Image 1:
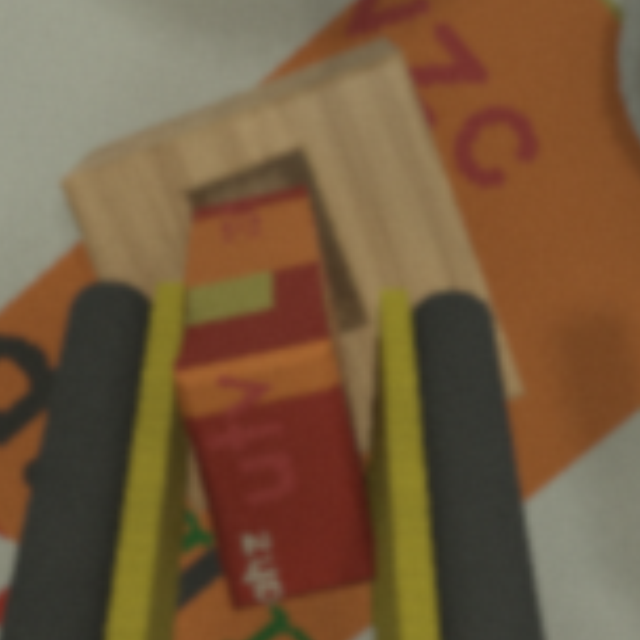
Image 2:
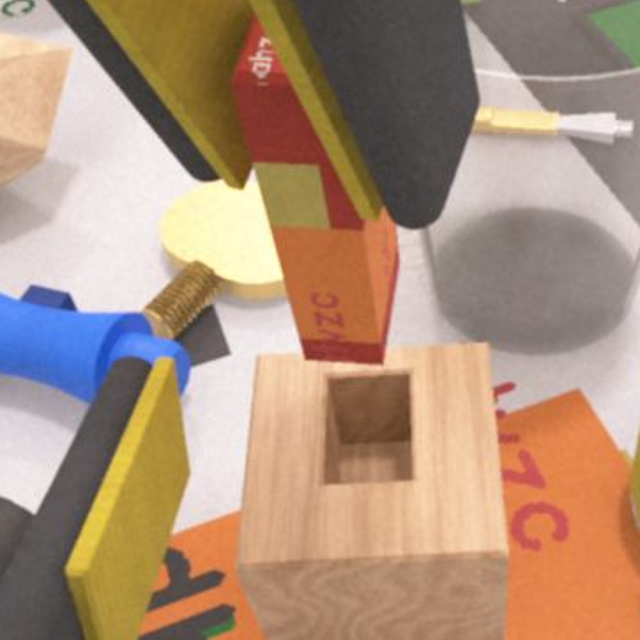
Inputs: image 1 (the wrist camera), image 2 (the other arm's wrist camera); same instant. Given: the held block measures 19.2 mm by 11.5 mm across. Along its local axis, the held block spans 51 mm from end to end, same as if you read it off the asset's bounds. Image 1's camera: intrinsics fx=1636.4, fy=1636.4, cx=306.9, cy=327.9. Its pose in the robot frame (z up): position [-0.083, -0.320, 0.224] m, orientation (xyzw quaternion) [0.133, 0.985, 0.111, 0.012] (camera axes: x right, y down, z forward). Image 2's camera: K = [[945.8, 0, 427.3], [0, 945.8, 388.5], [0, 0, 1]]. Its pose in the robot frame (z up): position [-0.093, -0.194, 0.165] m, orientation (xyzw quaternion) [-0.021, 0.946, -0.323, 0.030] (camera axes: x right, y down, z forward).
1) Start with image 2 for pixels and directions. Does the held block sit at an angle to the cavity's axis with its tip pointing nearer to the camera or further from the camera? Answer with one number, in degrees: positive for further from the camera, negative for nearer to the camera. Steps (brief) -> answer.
If it were straight, the held block would be seen about 43° from end-on
It's seen about 38° from end-on
Its rear end leans 43 - 38 = 5° nearer to the camera, so its tip points further from the camera
Answer: 5
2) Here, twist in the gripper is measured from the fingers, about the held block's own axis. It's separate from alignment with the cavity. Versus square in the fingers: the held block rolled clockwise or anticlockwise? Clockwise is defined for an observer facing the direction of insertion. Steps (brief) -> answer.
Across its tip, its midline runs from (322, 311) to (386, 315)
Square in the fingers, that would run from (324, 305) to (384, 321)
So it's rolled about 14° anticlockwise
Answer: Anticlockwise
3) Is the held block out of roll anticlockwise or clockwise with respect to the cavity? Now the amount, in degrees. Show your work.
Across its tip, its midline runs from (322, 311) to (386, 315)
Matched to the cavity, that would run from (322, 315) to (387, 311)
So it's rolled about 8° clockwise
Answer: Clockwise, 8 degrees
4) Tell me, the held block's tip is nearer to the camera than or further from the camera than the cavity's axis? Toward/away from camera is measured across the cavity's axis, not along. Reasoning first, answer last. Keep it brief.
Tip at (354, 313), cavity at (367, 424)
Gap along the axis ≈ 25.5 mm
Pushed straight in, it lands at (370, 414)
Its miss has a component of 10.3 px further from the camera
Scale that way ≈ 4.72 px/mm
Offset = 10.3 / 4.72 = 2.2 mm
Answer: Further
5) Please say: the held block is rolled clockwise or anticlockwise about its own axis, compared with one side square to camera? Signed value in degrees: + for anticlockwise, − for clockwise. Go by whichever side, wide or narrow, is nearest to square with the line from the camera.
-17
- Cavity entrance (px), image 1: (278, 260)
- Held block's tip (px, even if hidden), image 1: (270, 285)
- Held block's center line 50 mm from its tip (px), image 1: (280, 477)
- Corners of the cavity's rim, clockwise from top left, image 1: (184, 194), (303, 149), (370, 326), (253, 369)
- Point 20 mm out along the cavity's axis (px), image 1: (275, 295)
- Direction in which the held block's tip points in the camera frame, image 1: [-0.04, -0.30, 0.95]
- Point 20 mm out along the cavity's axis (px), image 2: (355, 348)
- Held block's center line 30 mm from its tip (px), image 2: (328, 166)
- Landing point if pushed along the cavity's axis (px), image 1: (274, 242)
